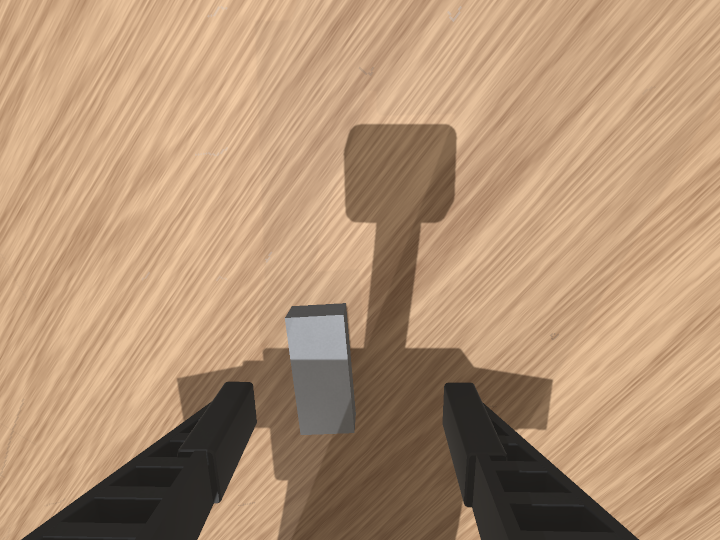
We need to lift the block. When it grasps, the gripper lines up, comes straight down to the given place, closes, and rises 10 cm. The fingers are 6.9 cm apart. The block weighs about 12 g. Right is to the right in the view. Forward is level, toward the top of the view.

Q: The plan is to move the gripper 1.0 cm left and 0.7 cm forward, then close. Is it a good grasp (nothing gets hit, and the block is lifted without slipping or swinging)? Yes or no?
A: No

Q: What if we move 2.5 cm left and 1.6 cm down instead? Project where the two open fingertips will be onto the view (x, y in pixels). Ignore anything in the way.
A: [207, 378] and [373, 379]

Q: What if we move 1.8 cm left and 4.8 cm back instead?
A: [221, 505] and [391, 508]

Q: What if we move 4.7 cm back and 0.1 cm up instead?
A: [263, 506] and [436, 509]

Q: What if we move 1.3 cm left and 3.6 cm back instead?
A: [228, 480] and [403, 483]

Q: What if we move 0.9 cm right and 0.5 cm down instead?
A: [281, 395] and [463, 396]

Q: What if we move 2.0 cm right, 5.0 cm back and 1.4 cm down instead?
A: [318, 483] and [476, 485]

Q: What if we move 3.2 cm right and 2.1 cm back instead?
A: [342, 452] and [526, 454]
